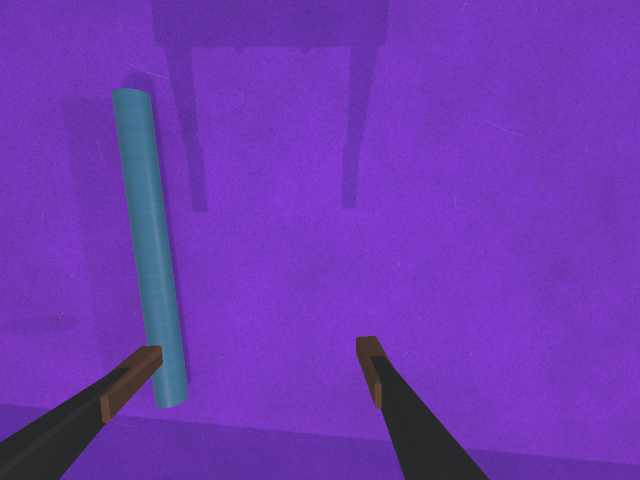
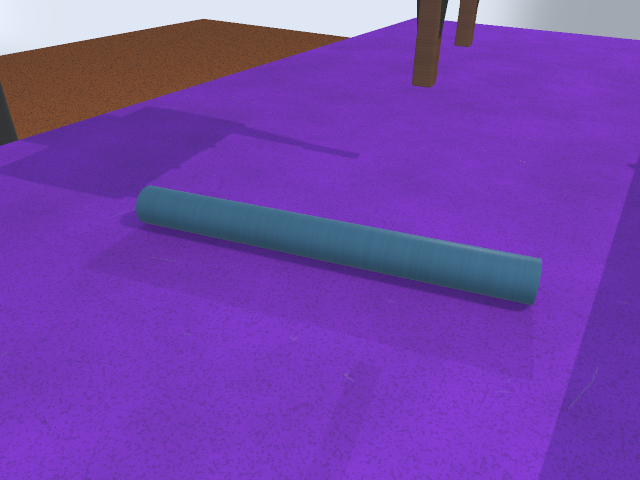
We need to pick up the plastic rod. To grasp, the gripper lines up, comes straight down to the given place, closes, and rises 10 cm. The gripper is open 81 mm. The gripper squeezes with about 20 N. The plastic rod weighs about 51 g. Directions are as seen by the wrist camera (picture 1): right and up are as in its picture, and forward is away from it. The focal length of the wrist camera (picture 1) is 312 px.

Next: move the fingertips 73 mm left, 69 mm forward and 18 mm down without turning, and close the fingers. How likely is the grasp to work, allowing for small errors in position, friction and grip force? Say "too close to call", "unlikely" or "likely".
likely

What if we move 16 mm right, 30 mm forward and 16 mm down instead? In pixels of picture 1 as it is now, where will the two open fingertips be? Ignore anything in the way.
(223, 364) and (379, 357)

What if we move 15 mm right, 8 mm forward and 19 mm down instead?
(207, 390) and (387, 381)
